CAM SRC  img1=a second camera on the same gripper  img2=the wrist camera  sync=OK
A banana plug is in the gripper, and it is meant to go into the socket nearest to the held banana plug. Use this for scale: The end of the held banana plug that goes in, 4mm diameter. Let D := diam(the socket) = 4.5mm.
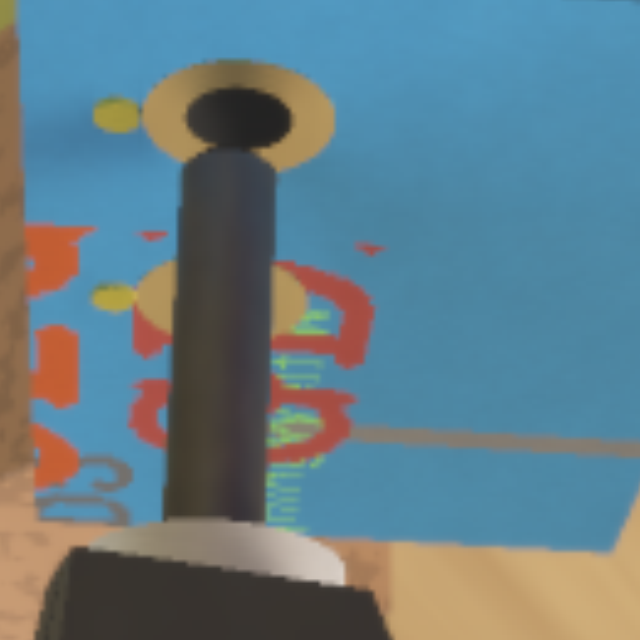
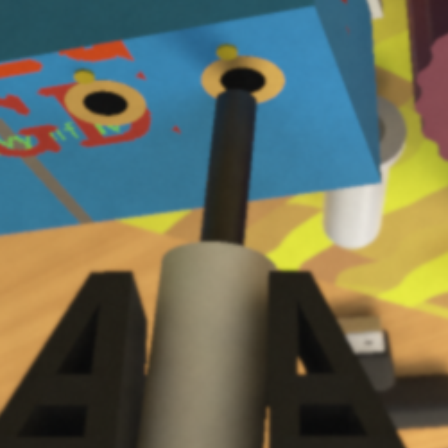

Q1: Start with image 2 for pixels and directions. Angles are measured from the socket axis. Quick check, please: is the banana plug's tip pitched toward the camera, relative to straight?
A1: Yes
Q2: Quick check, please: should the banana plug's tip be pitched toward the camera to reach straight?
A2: No
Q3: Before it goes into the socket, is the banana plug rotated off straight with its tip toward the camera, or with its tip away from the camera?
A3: It's rotated with its tip toward the camera.
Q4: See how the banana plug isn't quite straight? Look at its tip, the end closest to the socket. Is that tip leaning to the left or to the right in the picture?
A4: Right
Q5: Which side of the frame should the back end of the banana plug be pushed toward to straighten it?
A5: Right
